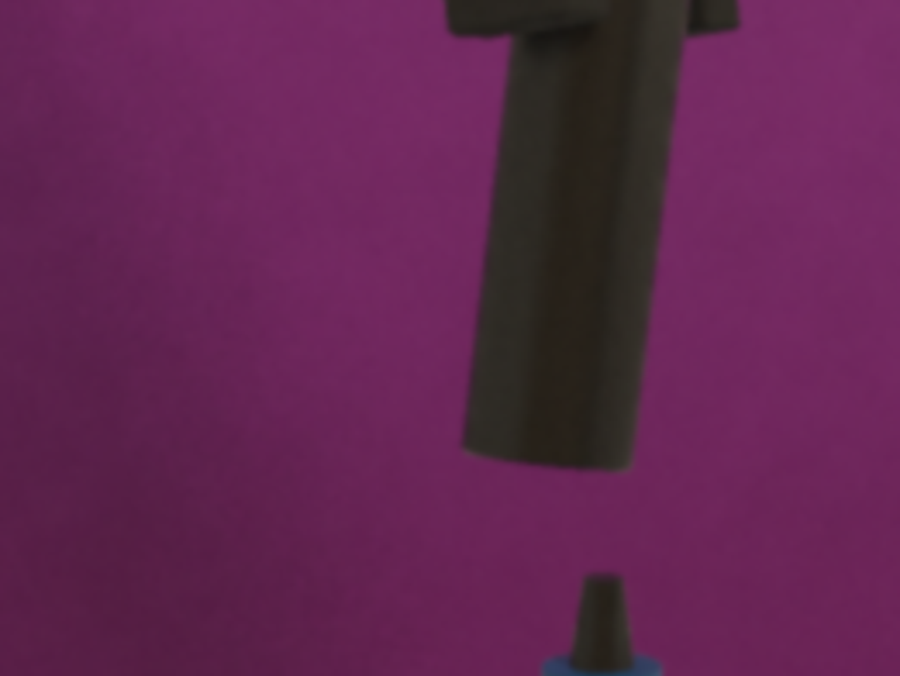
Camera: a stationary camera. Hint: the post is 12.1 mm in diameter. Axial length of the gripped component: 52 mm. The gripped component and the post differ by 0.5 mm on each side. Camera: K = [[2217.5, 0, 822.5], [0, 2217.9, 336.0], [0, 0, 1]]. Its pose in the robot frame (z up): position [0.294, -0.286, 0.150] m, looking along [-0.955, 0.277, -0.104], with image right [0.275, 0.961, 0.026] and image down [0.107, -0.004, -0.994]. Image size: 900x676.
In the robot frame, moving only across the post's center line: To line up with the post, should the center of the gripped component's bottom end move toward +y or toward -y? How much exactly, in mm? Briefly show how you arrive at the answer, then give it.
Move to the right ≈ 5.2 mm, along [0.17, 0.99, 0.00]
Move away from the viewer ≈ -0.8 mm, along [-0.99, 0.17, 0.00]
y: 5.2 × 0.99 + -0.8 × 0.17 = 5.0 mm
=> +y, 5.0 mm
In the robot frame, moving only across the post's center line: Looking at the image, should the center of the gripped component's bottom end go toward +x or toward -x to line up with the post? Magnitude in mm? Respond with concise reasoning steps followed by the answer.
Move to the right ≈ 5.2 mm, along [0.17, 0.99, 0.00]
Move away from the viewer ≈ -0.8 mm, along [-0.99, 0.17, 0.00]
x: 5.2 × 0.17 + -0.8 × -0.99 = 1.7 mm
=> +x, 1.7 mm
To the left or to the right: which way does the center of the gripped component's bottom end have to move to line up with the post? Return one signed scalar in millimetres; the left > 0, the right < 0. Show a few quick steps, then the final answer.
Bottom at (546, 460), post at (603, 576)
Gap along the axis ≈ 10.5 mm
Pushed straight on, it lands at (545, 574)
Its miss has a component of 58.2 px to the left
Scale that way ≈ 11.1 px/mm
Offset = 58.2 / 11.1 = 5.2 mm
=> -5.2
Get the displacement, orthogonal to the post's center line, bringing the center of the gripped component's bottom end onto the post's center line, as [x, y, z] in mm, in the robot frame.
[1.6, 5.0, 0.0]
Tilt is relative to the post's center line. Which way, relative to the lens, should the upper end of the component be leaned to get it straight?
Toward the lens
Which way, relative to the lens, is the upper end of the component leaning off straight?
Away from the lens
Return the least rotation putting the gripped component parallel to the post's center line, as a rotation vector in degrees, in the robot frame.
[7, 4, 0]
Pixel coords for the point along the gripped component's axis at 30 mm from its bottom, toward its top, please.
(586, 129)
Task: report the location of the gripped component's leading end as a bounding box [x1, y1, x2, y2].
[460, 448, 632, 472]
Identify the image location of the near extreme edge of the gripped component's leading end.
(546, 467)
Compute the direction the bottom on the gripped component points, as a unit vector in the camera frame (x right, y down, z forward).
[-0.12, 0.99, 0.01]
